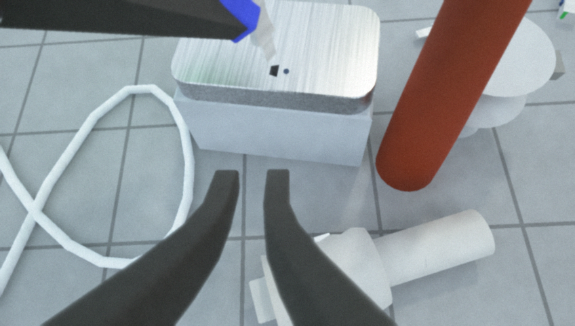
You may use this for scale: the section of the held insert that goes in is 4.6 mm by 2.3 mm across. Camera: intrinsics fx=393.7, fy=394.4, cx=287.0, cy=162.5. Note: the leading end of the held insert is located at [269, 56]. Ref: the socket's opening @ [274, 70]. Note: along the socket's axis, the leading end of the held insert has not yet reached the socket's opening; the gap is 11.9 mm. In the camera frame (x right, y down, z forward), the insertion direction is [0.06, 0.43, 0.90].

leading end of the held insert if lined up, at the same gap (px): [270, 46]
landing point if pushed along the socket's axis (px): [272, 80]
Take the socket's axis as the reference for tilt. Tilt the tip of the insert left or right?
Left
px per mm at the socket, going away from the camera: 2.3
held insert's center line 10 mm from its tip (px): [262, 33]
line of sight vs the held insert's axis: 42 degrees
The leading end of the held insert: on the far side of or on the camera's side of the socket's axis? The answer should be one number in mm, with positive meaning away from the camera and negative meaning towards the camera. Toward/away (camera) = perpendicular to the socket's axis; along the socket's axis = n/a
-4.1
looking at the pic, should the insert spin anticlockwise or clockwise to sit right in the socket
anticlockwise
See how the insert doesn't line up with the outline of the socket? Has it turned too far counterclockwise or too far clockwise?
clockwise
